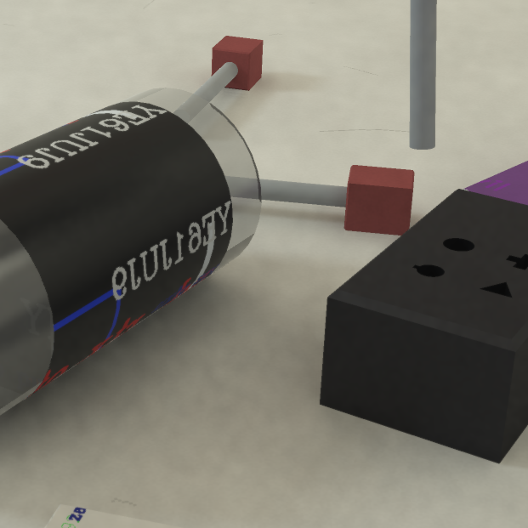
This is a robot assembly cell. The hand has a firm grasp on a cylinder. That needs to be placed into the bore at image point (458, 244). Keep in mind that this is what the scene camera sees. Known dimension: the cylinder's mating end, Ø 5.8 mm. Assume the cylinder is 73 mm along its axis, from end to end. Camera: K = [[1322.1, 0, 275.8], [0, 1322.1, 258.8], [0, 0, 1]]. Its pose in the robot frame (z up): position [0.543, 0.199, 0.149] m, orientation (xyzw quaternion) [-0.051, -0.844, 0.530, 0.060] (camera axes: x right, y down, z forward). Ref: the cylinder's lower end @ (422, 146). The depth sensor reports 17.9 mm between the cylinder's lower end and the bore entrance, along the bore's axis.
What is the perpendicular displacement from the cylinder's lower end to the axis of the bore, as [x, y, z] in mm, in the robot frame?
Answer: [-6.4, 14.6, 0.0]

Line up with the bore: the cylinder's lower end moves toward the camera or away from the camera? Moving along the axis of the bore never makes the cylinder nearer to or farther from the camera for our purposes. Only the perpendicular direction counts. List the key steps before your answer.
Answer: Tip at (422, 146), bore at (458, 244)
Gap along the axis ≈ 17.9 mm
Pushed straight in, it lands at (414, 218)
Its miss has a component of 21.2 px away from the camera
Scale that way ≈ 1.77 px/mm
Offset = 21.2 / 1.77 = 12.0 mm
=> toward

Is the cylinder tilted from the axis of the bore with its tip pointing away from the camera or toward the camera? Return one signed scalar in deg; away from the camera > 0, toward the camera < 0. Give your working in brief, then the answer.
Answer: Tip at (422, 146)
30 mm back along its center line: (423, 13)
If it were straight, that would be at (435, 16)
The difference has a component of 3.3 px away from the camera
At about 1.19 px/mm, that's 3.3 / 1.19 = 2.8 mm
Its upper end leans asin(2.8 / 30) = 5° that way, so its tip points toward the camera
=> -5

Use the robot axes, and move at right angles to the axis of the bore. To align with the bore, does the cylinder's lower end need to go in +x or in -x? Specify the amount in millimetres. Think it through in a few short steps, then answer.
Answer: Move right ≈ 10.5 mm, along [-0.95, 0.30, 0.00]
Move away from the camera ≈ -12.0 mm, along [-0.30, -0.95, 0.00]
x: 10.5 × -0.95 + -12.0 × -0.3 = -6.4 mm
=> -x, 6.4 mm

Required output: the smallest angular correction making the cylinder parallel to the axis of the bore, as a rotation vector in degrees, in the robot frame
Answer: [-7, -3, 0]

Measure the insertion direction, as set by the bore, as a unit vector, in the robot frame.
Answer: [0.00, 0.00, -1.00]

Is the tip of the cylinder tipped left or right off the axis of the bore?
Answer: right

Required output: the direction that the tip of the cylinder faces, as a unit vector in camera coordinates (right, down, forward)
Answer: [0.03, 0.94, 0.33]
